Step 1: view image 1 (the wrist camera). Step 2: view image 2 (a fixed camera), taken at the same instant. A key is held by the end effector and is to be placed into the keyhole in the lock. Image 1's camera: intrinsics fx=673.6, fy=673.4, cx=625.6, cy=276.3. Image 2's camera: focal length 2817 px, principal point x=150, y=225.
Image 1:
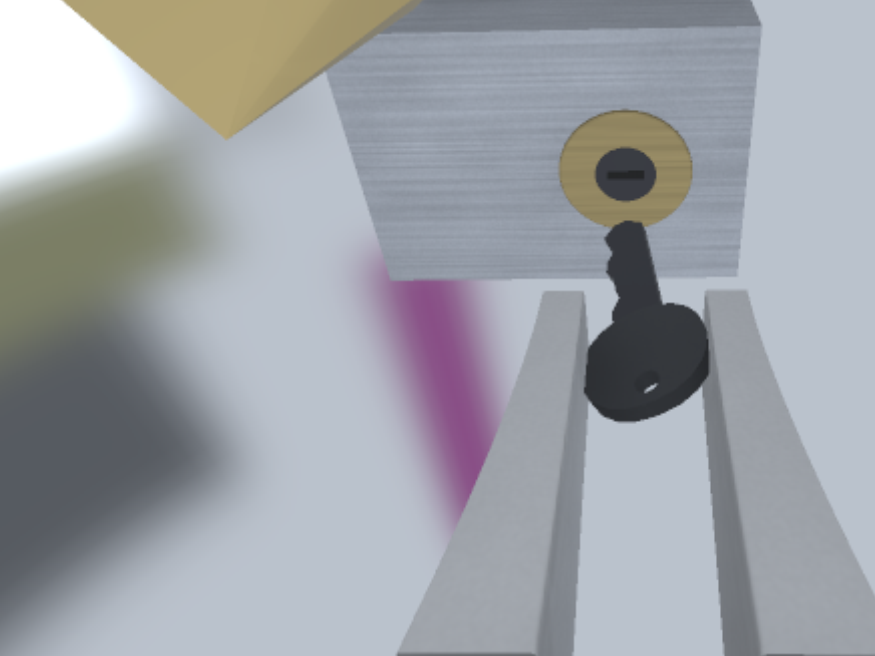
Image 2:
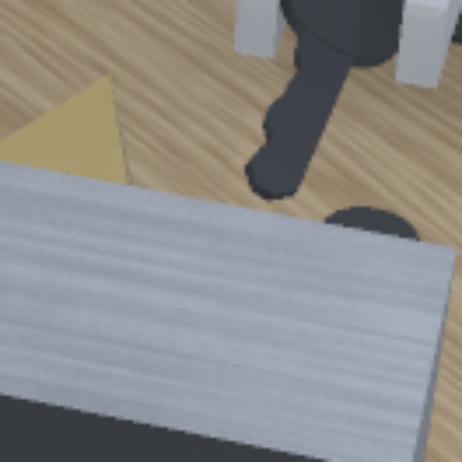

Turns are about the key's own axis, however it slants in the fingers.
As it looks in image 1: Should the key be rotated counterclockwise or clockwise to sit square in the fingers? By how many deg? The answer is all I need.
clockwise, 23°
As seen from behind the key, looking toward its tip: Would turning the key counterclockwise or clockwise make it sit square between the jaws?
clockwise
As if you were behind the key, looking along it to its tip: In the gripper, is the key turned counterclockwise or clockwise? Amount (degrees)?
counterclockwise, 23°
